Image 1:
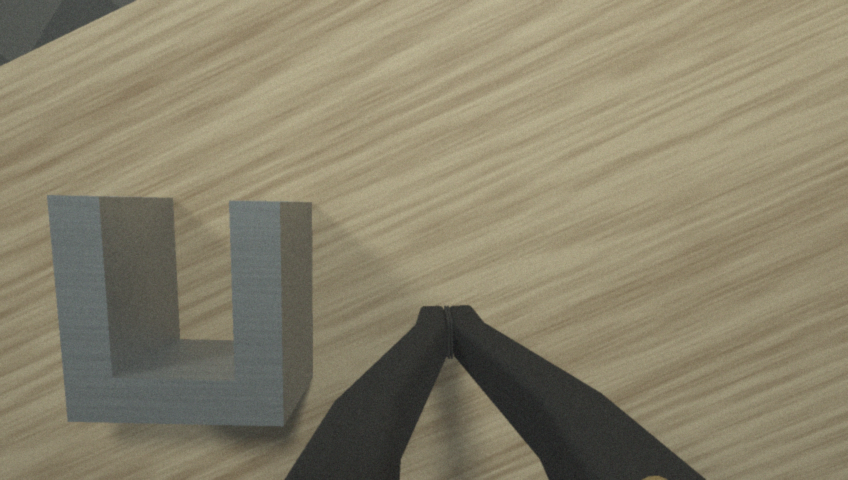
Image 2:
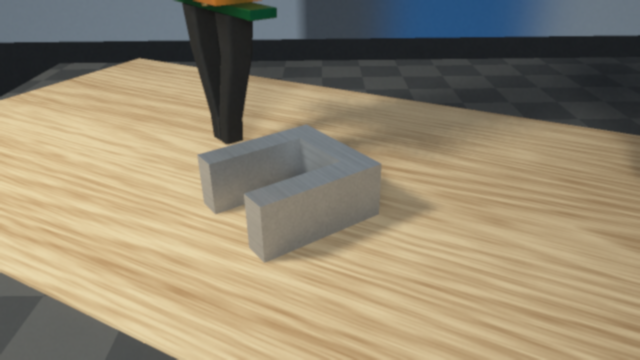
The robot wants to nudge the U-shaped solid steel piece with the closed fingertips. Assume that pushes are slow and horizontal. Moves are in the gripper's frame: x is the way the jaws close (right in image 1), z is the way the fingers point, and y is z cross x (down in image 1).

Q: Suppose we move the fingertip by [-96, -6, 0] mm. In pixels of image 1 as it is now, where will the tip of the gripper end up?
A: [208, 313]

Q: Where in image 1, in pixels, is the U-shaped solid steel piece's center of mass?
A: [202, 317]

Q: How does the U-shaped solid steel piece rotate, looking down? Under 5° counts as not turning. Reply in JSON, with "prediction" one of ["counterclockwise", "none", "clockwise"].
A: {"prediction": "none"}
